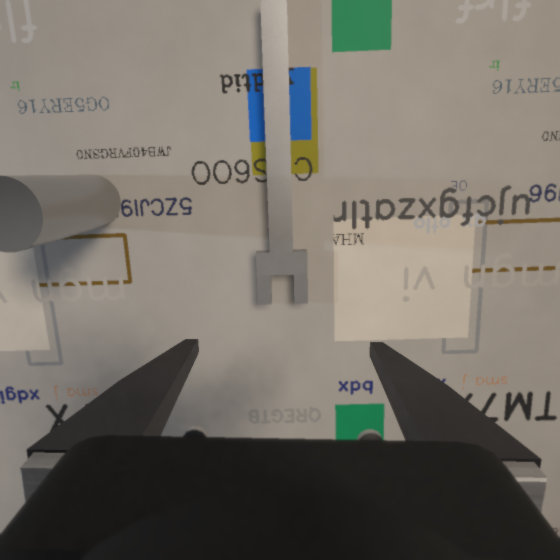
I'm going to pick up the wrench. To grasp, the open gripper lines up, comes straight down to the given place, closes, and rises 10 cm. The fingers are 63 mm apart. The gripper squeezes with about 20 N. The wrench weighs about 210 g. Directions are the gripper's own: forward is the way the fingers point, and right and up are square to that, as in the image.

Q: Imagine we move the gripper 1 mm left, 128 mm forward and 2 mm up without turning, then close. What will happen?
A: It's held firmly, and lifts cleanly.

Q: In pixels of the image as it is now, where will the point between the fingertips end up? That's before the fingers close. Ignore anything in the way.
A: [283, 268]

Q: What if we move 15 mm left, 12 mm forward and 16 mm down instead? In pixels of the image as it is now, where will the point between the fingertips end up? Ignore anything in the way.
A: [246, 371]

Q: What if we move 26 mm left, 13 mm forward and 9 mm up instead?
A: [218, 312]

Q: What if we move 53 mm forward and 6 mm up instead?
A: [284, 293]

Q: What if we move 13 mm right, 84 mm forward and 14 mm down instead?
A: [308, 313]
